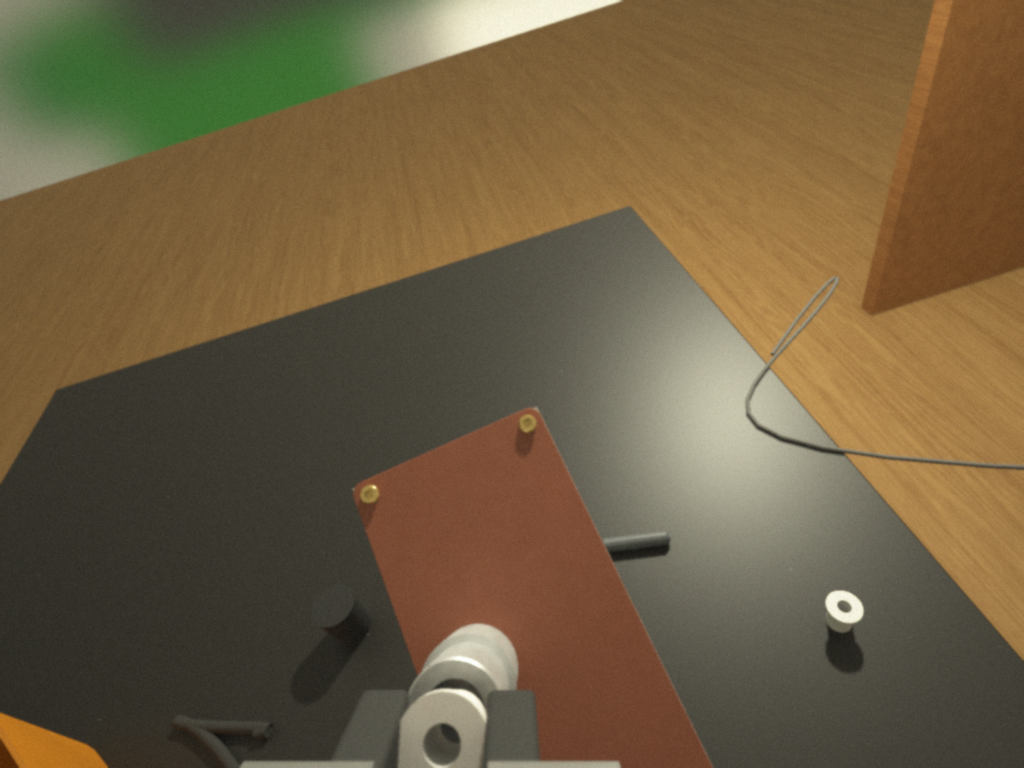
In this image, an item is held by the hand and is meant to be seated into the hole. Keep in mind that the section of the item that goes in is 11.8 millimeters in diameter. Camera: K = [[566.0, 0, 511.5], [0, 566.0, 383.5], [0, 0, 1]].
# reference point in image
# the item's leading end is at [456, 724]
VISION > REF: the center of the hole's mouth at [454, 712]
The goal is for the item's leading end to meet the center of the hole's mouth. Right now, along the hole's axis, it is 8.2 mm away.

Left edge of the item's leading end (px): [426, 723]
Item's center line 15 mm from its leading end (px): [443, 742]
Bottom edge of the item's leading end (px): [455, 759]
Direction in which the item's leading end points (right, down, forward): [0.06, 0.35, 0.93]
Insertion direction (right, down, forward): [0.03, 0.32, 0.95]
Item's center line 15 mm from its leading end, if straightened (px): [446, 746]
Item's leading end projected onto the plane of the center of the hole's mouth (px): [461, 713]

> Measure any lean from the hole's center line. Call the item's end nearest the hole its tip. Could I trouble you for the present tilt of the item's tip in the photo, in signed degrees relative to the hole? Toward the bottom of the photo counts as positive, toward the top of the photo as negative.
+2°

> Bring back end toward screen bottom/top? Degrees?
Toward screen bottom, 2°

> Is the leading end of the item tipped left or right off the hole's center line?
Right

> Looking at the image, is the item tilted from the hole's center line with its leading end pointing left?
No
